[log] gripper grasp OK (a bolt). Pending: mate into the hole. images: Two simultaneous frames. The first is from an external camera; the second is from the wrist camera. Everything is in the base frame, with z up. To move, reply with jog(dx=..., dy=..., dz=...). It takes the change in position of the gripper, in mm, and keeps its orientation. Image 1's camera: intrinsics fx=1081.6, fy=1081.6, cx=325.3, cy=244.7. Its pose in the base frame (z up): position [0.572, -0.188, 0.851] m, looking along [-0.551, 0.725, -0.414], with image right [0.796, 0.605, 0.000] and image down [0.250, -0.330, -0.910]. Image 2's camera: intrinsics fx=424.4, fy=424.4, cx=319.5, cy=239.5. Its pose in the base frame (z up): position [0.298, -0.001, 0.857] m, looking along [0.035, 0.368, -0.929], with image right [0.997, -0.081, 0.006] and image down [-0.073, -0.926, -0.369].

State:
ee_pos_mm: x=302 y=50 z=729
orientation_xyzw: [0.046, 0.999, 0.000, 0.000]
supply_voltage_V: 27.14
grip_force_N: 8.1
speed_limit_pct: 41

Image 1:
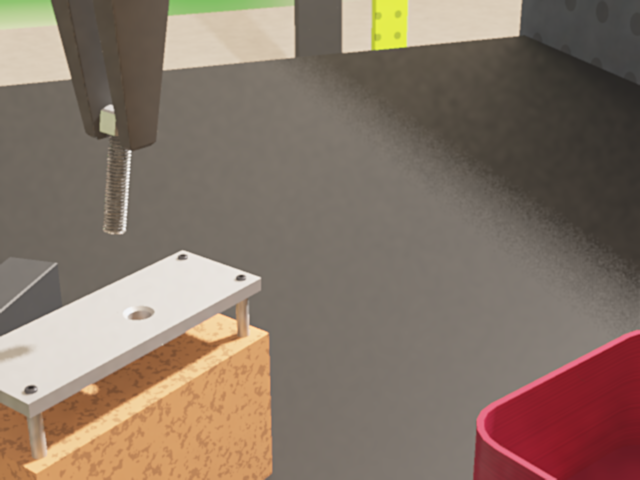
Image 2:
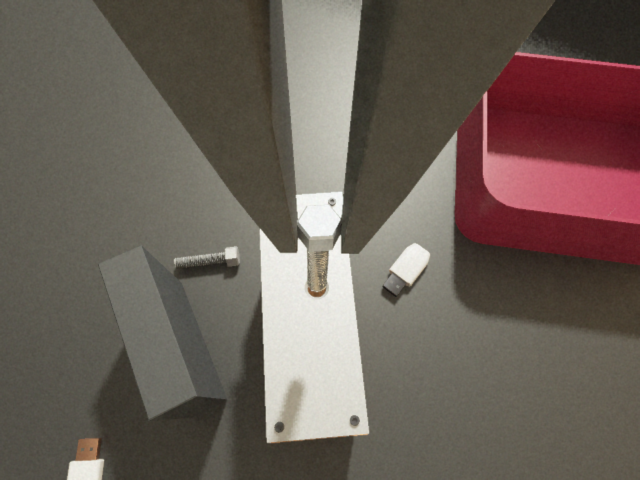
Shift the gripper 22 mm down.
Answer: jog(dx=0, dy=0, dz=-22)
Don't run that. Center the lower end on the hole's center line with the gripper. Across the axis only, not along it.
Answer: jog(dx=0, dy=8, dz=0)
